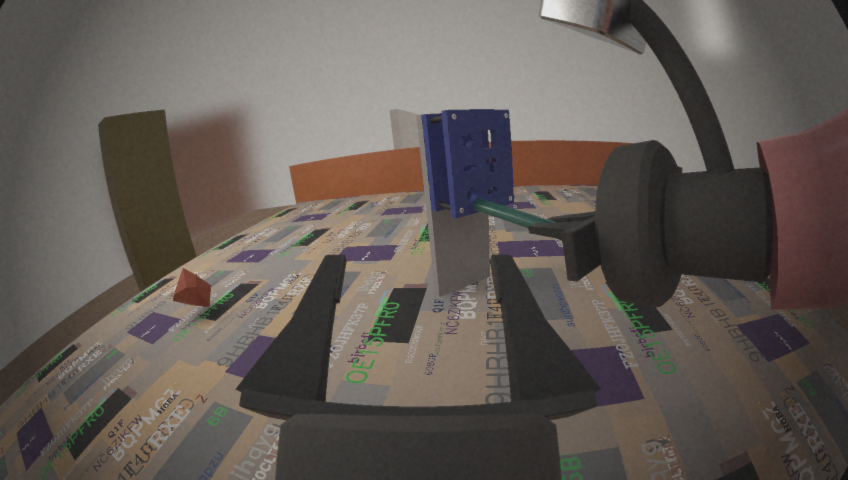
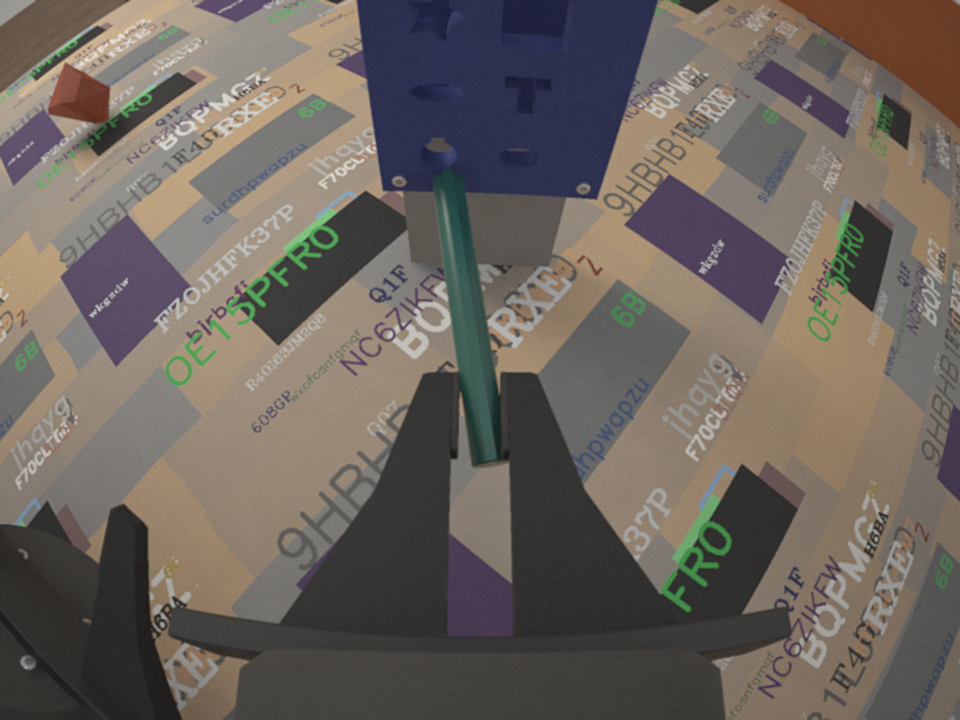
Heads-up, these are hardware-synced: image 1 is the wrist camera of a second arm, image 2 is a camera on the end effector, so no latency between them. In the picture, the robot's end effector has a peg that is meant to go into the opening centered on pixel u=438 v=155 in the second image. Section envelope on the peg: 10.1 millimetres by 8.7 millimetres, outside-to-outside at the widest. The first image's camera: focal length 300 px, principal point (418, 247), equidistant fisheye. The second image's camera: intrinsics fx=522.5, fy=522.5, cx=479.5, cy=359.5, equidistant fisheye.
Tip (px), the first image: (476, 205)
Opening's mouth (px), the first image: (472, 195)
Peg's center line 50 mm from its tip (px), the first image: (531, 222)
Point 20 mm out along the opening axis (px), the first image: (489, 199)
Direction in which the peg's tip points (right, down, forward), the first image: [-0.61, -0.33, 0.72]
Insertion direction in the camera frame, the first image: [-0.47, -0.27, 0.84]
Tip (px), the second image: (447, 180)
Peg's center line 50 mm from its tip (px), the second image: (473, 349)
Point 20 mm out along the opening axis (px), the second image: (433, 210)
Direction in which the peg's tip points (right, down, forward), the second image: [-0.15, -0.94, 0.31]
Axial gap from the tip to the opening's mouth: 1.9 mm
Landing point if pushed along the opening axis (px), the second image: (448, 175)
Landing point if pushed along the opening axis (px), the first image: (475, 204)
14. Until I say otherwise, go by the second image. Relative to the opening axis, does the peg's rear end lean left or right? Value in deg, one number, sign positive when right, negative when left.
9.6
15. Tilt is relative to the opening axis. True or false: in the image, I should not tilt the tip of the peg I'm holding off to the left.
True
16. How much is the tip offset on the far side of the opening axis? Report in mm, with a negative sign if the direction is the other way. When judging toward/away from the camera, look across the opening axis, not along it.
7.6
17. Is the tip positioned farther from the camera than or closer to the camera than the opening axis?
Farther
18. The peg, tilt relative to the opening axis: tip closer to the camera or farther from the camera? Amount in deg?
Closer, 5.5°
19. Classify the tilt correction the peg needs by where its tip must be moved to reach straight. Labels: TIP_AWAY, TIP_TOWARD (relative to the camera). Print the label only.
TIP_AWAY
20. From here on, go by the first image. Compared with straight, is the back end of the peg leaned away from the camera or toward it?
Away from the camera
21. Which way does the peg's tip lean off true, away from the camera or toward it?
Toward
